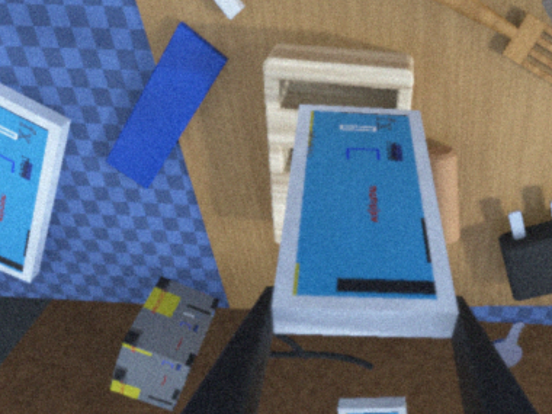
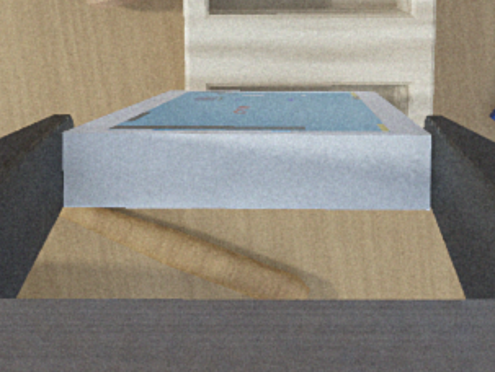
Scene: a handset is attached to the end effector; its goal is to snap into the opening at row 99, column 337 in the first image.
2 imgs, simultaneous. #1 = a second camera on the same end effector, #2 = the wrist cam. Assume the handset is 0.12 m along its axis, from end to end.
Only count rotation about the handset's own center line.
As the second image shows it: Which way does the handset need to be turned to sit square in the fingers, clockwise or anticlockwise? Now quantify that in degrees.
0°
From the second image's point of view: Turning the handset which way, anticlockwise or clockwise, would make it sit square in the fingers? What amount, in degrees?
0°
